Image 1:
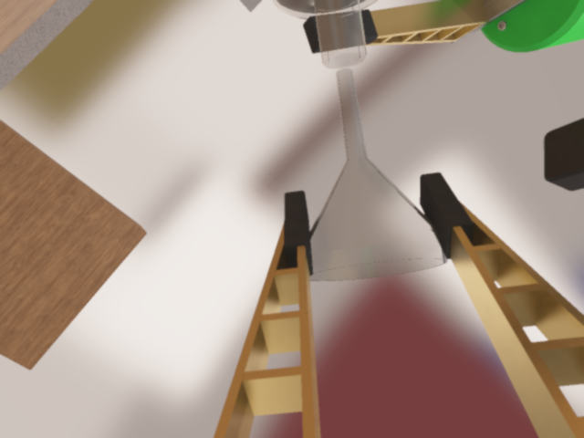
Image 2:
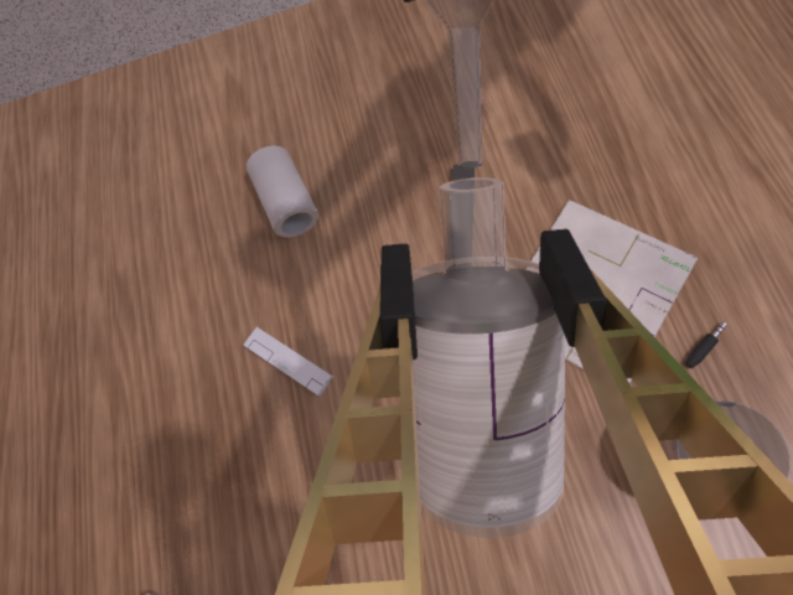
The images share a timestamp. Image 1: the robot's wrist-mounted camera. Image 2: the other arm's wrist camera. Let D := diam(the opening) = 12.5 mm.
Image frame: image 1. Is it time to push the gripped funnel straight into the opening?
Yes. It's lined up and straight, so slide it straight in.
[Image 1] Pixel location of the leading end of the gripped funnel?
(344, 71)
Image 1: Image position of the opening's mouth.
(344, 60)
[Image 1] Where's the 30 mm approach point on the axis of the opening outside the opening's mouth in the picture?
(355, 134)
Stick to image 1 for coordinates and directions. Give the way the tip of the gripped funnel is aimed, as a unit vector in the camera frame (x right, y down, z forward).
[-0.14, -0.99, 0.06]
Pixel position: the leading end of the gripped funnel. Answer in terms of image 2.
(470, 165)
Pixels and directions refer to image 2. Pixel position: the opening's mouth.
(471, 184)
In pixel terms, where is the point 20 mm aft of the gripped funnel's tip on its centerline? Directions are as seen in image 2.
(466, 89)
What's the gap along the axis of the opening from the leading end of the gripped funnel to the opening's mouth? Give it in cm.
0.49 cm
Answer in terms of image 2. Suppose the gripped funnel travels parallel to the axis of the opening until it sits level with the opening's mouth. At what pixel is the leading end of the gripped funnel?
(471, 183)
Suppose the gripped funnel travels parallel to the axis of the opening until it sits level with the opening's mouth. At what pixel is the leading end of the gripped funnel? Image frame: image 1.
(342, 59)
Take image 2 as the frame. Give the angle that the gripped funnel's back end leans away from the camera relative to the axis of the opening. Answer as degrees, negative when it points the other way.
0
